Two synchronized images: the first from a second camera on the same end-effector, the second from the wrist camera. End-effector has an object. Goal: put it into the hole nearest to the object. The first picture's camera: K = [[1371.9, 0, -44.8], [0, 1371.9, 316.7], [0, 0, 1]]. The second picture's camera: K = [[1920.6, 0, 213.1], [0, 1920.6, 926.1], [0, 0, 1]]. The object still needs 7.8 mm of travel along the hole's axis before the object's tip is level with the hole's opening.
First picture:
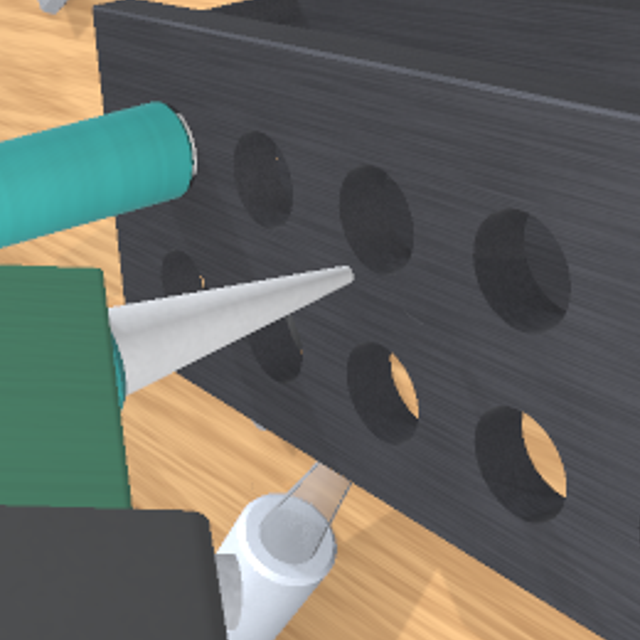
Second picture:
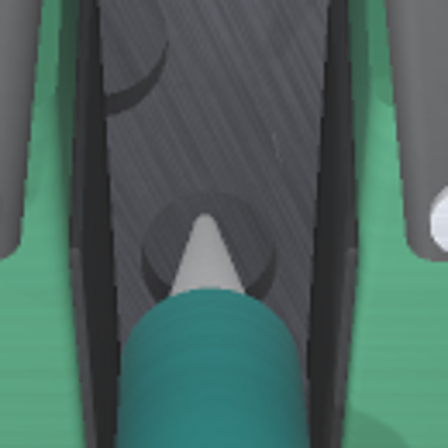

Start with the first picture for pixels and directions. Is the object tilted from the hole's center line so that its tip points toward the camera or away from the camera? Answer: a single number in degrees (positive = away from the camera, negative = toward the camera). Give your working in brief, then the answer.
Tip at (347, 274)
20 mm back along its center line: (177, 330)
If it were straight, that would be at (178, 328)
The difference has a component of 1.2 px away from the camera
At about 4.73 px/mm, that's 1.2 / 4.73 = 0.3 mm
Its back end leans asin(0.3 / 20) = 1° that way, so its tip points toward the camera
So: -1

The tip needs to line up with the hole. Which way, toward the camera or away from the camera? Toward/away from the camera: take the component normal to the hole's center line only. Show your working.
The first picture: tip at (347, 274), hole at (375, 220)
The second picture: tip at (205, 225), hole at (209, 260)
Let g be the gap along the axis, d the offset away from the first picture's camera, and s the offset downward in the first picture
s ≈ 4.5 mm
In the first picture it looks 4.1 mm out along the axis: 0.81 g + 0.58 d - 0.01 s = 4.1
In the second picture it looks -0.3 mm across the axis (right is positive): 0.8 d + 0.6 s = -0.3
Solving: g = 7.8 mm, d = -3.7 mm
So: Away

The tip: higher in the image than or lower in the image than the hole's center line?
Lower
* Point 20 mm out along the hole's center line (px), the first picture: (214, 270)
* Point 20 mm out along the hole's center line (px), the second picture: (208, 353)
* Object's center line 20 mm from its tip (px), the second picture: (208, 322)
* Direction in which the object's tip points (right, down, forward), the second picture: [-0.02, -0.64, 0.77]
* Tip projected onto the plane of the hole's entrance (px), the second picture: (205, 193)
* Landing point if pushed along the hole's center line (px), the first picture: (409, 254)
